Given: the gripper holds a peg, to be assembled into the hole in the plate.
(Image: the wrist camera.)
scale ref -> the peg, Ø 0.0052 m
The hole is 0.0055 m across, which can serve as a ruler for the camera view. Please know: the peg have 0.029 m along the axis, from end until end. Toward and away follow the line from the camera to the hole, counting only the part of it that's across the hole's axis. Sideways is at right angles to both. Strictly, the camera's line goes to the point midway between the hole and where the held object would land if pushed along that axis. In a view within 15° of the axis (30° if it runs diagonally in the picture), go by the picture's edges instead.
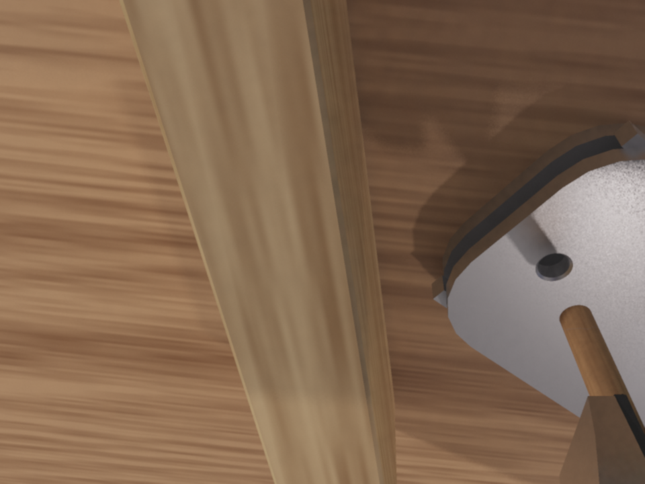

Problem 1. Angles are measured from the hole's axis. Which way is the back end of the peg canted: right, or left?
It's canted right.
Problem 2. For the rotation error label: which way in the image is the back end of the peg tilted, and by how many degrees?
Right, 3.1°
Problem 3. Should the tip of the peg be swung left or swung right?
It should be swung right.
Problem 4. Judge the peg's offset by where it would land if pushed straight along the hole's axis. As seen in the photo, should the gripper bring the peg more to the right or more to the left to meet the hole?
It should bring it more to the left.
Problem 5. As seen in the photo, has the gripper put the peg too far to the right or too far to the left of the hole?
It has put it too far to the right.
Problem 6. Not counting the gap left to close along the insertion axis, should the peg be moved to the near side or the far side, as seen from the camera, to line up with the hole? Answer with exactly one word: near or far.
near
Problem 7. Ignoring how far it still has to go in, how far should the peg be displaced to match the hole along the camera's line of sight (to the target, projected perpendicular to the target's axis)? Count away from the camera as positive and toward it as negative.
-3.2 mm
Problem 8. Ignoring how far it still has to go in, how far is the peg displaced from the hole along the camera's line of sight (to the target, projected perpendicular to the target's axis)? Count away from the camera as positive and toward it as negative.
+3.2 mm
